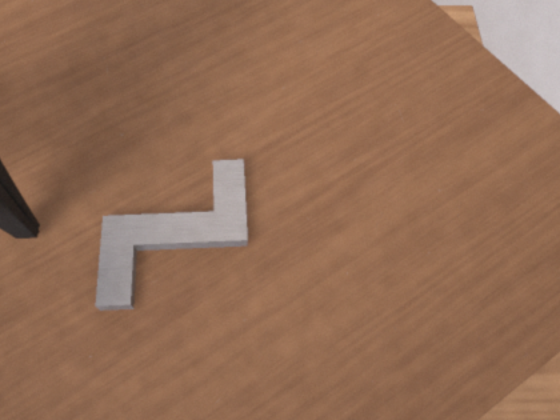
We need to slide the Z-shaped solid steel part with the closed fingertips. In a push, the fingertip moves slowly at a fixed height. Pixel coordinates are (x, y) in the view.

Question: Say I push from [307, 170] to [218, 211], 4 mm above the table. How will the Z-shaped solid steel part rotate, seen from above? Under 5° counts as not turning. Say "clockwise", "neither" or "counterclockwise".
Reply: neither
